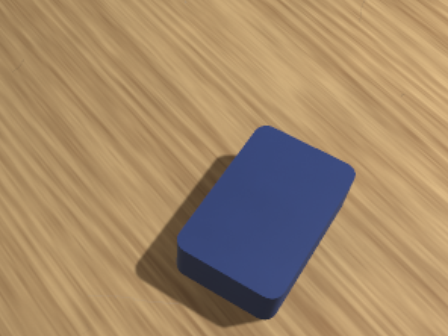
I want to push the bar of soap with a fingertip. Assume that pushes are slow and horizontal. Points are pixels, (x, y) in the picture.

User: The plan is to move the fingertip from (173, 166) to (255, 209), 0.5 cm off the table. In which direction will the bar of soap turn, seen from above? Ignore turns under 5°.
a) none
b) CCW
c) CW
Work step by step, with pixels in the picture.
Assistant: In the picture, it goes mostly right.
The center of mass is at (265, 218). Projected to the push's height, it's at (263, 226).
The push's line passes above the center of mass.
Pushing right, above the center of mass, turns it clockwise.
Answer: c
